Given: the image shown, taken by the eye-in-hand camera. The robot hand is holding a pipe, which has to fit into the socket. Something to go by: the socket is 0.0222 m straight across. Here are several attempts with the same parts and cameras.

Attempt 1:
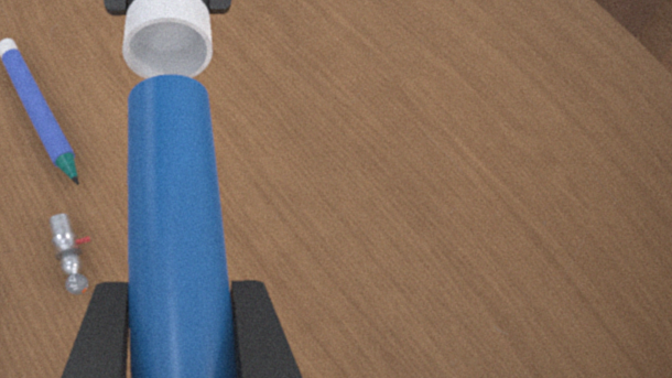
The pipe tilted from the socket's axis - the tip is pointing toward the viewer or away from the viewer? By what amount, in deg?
3° toward
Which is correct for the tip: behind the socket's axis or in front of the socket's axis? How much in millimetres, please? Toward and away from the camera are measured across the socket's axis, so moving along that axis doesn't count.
0 mm
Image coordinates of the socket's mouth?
[167, 52]
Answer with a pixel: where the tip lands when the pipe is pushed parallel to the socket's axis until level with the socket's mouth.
[168, 51]

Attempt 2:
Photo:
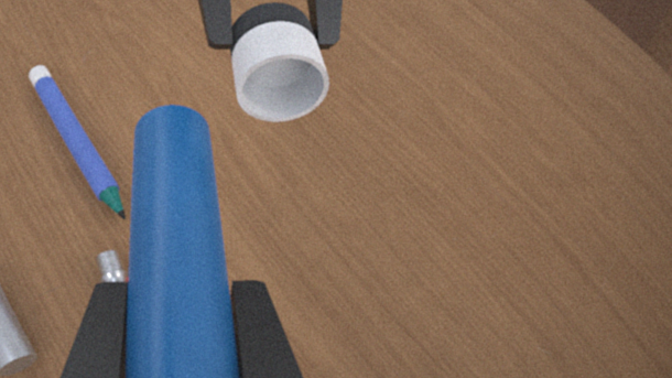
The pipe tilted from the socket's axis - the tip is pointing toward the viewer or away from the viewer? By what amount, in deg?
9° away
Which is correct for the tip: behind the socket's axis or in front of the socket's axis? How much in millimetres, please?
8 mm behind
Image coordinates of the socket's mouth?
[283, 90]
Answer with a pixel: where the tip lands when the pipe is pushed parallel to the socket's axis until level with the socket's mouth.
[172, 123]

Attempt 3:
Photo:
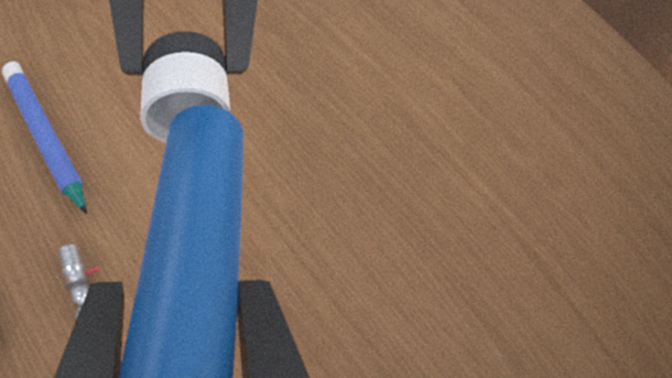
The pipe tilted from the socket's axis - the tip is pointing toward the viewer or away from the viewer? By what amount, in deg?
12° away
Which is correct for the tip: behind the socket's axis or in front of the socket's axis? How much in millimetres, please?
1 mm behind
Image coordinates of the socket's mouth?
[185, 118]
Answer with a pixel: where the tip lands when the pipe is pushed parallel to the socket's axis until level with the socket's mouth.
[205, 120]

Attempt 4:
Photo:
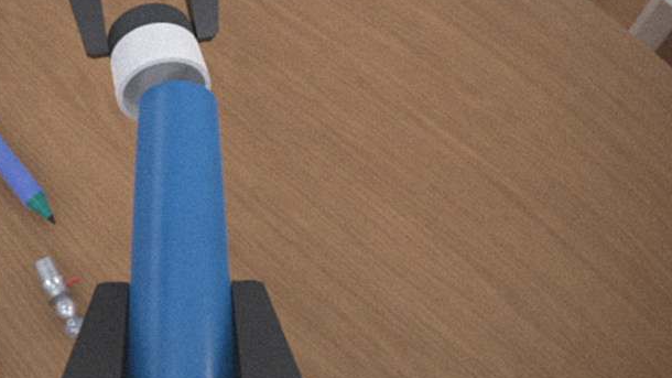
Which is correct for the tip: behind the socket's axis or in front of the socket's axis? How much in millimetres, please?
2 mm behind
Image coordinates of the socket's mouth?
[164, 92]
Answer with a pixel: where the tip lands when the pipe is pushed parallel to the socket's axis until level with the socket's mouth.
[174, 95]

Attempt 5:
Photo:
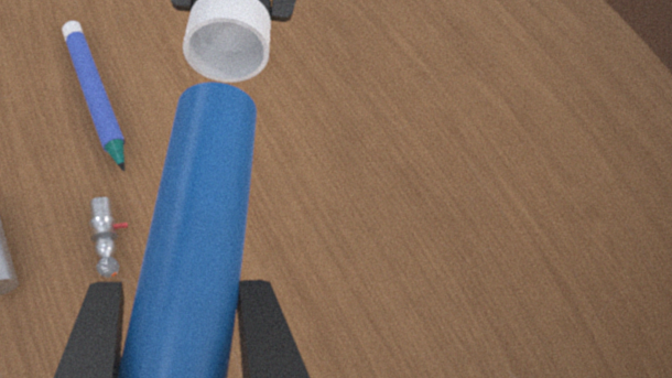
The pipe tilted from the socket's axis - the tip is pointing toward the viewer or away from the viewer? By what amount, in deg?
0°
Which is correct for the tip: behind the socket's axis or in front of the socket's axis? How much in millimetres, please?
0 mm
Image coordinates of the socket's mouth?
[225, 51]
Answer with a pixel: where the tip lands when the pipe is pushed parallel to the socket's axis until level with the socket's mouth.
[225, 52]

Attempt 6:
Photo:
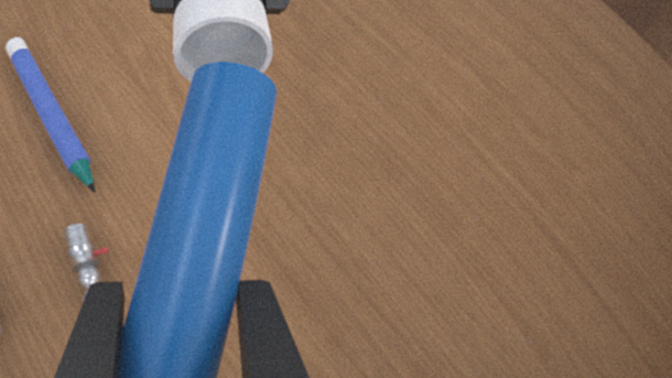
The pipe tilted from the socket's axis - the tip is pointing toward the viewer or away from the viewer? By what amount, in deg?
11° toward
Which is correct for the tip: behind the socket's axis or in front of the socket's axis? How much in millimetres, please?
1 mm behind
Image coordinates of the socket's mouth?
[223, 55]
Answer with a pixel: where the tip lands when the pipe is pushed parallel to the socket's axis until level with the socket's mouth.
[231, 58]

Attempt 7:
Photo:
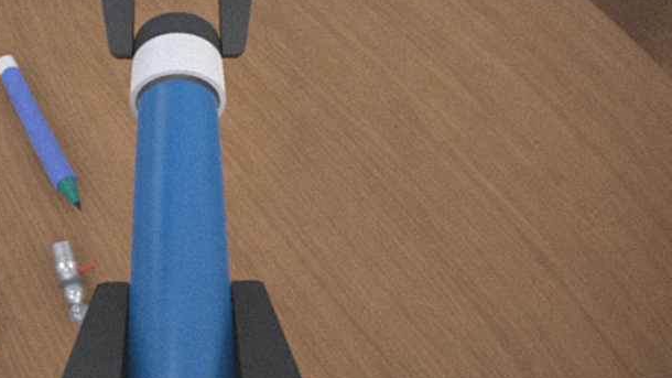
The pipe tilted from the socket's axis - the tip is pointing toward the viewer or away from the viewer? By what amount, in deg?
0°
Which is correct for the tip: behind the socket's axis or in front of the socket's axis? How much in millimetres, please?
0 mm
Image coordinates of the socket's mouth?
[177, 103]
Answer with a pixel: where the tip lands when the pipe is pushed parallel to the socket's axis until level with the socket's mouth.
[177, 103]

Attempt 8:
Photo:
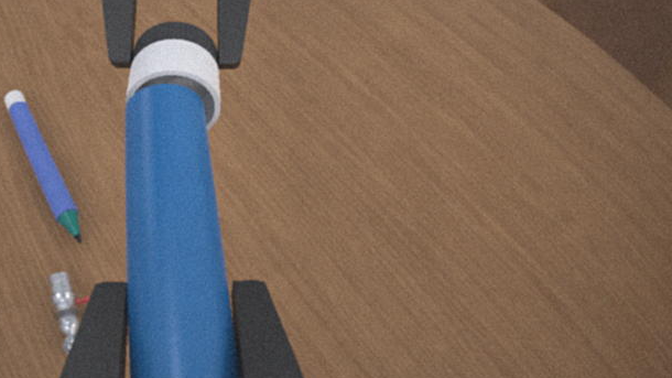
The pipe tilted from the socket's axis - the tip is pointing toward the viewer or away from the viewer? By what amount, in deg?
5° toward
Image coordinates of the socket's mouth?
[172, 107]
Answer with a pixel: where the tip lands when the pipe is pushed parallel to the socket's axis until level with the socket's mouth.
[164, 107]
